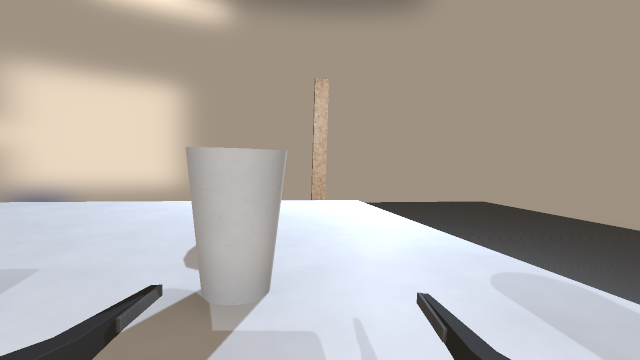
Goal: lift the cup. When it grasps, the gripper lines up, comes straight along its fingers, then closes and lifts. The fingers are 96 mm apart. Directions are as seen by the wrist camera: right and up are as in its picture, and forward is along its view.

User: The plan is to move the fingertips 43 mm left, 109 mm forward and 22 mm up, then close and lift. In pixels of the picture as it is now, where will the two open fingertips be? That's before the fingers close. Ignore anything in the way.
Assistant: [180, 205] and [311, 210]

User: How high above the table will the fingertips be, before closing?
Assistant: 66 mm

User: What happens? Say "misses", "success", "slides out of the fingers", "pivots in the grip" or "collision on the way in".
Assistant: success

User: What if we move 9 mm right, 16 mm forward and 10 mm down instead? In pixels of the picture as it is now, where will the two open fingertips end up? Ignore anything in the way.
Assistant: [201, 298] and [424, 305]

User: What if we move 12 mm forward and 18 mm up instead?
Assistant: [177, 235] and [407, 242]
